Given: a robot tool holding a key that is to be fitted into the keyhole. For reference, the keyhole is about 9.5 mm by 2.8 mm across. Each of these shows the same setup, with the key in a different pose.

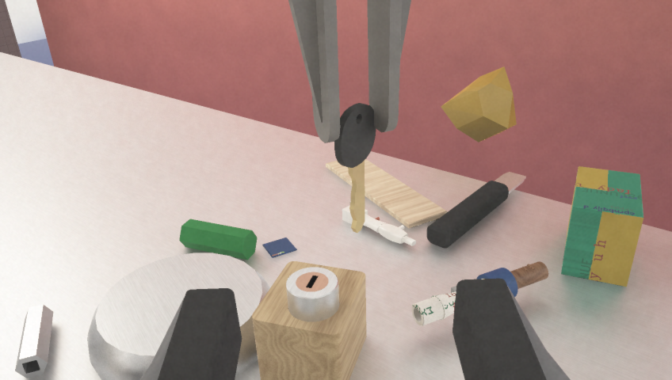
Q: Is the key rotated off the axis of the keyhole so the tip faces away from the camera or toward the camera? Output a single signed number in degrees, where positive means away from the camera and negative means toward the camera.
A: 2
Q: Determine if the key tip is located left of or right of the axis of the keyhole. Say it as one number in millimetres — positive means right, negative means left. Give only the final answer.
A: 21
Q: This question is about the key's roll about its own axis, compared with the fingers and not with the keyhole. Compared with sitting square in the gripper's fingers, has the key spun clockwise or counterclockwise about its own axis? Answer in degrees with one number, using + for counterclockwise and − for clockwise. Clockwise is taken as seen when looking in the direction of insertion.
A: 32
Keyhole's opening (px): (312, 281)
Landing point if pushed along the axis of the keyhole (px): (358, 279)
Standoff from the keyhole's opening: 26 mm

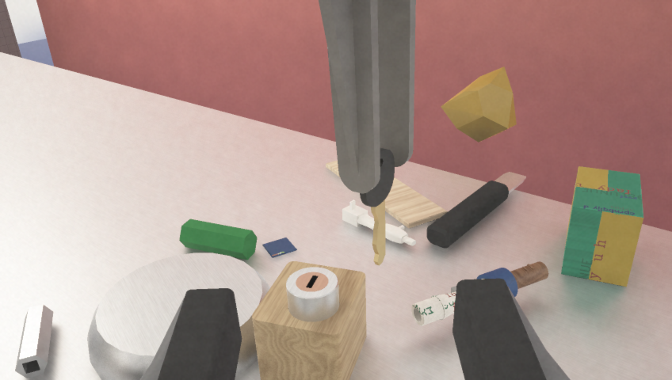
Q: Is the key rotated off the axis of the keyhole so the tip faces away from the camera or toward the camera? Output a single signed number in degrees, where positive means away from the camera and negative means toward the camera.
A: 1
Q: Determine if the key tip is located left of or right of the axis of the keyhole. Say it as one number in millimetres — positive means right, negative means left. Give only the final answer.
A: 31
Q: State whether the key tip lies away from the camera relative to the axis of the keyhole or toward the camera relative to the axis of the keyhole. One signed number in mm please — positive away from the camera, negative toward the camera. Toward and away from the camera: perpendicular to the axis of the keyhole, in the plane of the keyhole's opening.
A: 9
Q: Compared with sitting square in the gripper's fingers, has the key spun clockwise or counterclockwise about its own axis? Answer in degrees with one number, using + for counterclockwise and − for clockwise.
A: 0
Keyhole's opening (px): (312, 281)
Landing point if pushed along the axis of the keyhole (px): (378, 267)
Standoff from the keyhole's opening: 2 mm

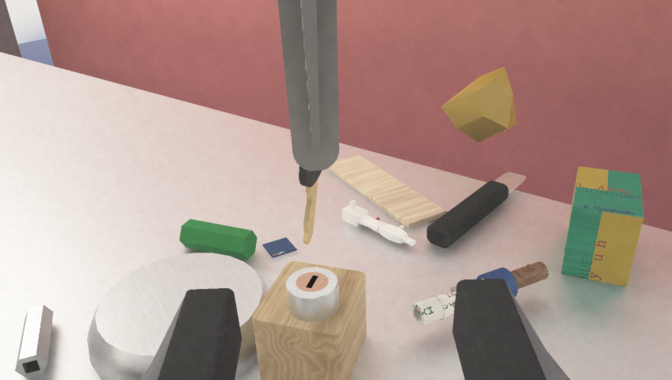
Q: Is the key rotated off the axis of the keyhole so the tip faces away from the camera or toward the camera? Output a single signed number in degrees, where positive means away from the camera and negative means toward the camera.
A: 7
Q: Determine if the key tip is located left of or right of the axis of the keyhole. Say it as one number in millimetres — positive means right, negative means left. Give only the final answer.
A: -1
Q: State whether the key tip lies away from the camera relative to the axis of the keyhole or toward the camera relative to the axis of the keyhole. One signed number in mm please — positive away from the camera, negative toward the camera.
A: 4
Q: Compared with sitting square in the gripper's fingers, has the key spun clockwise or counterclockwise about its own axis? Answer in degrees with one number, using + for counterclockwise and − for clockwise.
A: -24
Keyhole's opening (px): (312, 281)
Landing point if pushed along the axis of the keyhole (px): (309, 277)
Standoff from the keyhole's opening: 19 mm

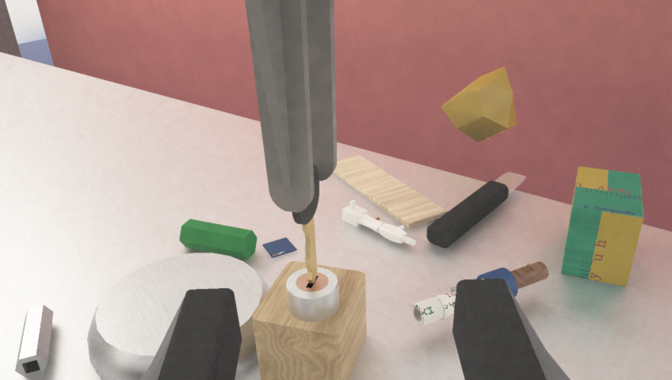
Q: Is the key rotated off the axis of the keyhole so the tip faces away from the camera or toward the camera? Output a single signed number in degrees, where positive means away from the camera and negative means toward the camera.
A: 0
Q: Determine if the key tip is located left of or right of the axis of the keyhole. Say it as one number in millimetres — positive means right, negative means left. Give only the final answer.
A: 0
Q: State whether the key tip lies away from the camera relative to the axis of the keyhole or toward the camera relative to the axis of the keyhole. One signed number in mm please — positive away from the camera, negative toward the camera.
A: 0
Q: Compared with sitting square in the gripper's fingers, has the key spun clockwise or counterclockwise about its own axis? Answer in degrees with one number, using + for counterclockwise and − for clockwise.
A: 0
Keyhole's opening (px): (312, 281)
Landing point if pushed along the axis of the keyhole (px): (312, 281)
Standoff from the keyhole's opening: 0 mm

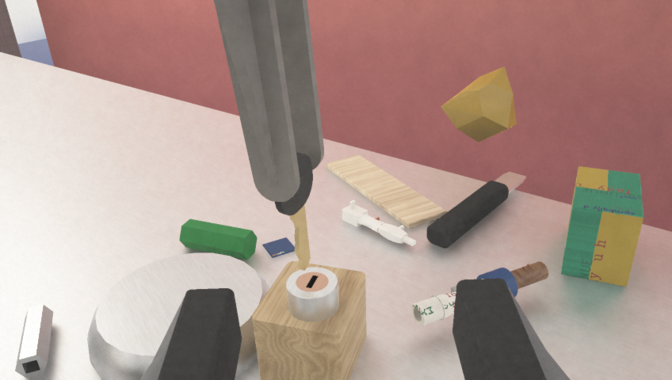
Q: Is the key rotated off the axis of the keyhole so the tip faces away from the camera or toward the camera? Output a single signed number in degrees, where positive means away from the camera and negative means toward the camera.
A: 6
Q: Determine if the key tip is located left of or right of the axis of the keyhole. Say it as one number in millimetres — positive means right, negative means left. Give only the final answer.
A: -3
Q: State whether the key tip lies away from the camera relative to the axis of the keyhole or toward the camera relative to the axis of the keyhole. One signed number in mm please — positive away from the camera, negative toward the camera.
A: 1
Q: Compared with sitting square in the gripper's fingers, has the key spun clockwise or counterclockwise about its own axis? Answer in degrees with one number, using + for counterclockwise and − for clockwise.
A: -10
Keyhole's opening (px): (312, 281)
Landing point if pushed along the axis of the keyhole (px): (304, 281)
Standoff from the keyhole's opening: 7 mm

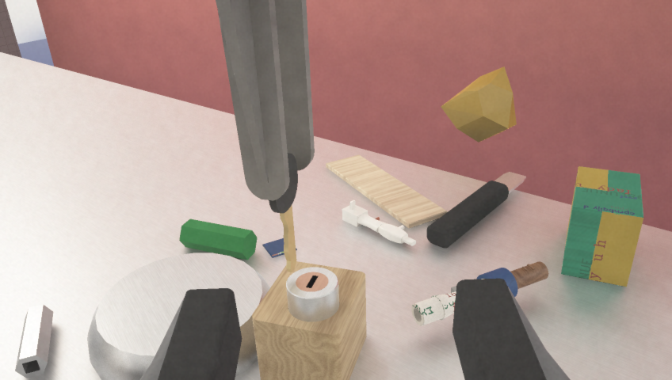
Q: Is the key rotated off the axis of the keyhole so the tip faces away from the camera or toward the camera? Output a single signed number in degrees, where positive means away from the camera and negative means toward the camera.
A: 0
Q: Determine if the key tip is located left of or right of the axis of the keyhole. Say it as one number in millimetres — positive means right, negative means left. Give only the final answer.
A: -9
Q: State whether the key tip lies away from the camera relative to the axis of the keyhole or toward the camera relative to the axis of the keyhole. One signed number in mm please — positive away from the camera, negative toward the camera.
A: 5
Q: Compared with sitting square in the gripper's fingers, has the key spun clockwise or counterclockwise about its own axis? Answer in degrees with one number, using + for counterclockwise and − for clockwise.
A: 0
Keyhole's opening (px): (312, 281)
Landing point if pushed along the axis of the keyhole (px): (291, 276)
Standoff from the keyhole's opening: 3 mm

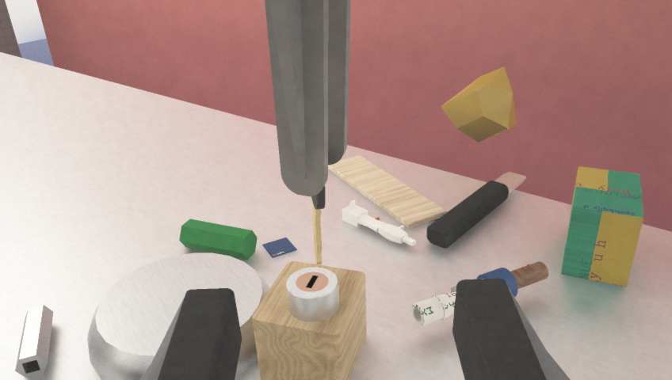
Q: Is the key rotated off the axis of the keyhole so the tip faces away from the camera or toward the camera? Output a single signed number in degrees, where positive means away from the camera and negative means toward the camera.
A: 6
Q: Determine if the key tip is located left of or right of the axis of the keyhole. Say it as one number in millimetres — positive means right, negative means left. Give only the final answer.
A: 3
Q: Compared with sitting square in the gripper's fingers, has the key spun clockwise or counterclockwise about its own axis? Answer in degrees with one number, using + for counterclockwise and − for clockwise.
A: 29
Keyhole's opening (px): (312, 281)
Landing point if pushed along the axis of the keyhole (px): (319, 281)
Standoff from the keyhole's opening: 10 mm

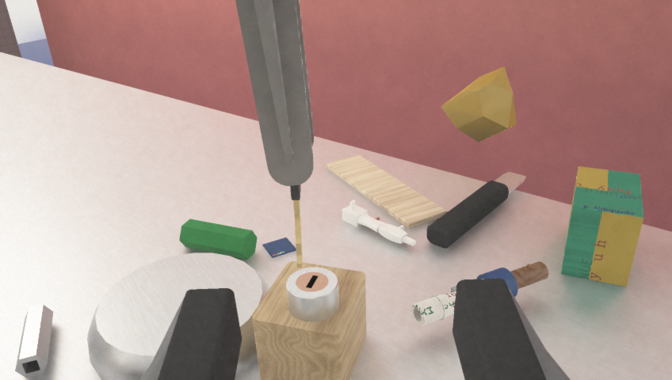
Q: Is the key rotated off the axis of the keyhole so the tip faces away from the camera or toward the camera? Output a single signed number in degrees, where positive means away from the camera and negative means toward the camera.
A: -6
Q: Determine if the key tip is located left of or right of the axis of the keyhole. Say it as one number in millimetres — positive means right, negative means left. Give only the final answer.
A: -5
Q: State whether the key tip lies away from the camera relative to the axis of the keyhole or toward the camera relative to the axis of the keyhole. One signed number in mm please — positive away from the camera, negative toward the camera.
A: -4
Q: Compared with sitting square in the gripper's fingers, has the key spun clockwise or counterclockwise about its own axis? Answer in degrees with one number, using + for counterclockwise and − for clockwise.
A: 0
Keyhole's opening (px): (312, 281)
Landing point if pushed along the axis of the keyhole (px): (301, 288)
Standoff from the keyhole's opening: 12 mm
